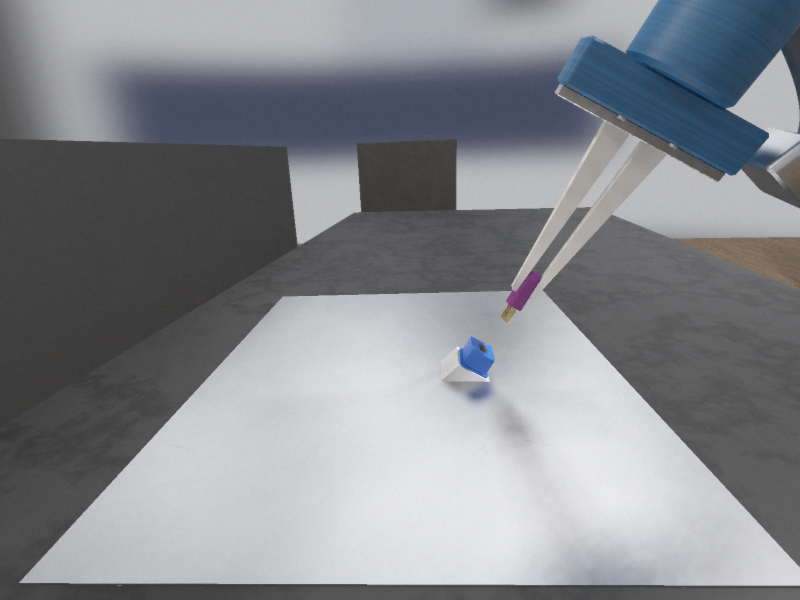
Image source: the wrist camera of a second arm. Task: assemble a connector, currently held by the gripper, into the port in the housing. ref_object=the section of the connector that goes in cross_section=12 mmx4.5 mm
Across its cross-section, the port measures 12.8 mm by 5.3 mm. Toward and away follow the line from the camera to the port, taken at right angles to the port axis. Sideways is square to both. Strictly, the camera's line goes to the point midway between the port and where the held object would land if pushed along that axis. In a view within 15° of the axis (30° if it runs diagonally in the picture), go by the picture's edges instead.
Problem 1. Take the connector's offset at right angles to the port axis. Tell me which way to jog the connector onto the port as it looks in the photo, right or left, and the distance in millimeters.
Left, 2 millimeters

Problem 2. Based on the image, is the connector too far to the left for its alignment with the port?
No

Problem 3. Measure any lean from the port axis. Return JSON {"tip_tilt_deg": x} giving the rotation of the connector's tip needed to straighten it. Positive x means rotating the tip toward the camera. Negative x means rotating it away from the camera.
{"tip_tilt_deg": -7}

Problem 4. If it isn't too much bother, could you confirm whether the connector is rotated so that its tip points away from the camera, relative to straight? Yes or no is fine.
No

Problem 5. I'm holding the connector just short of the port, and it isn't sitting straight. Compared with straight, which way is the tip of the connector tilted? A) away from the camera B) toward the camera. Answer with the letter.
B

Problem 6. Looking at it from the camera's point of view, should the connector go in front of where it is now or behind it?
front
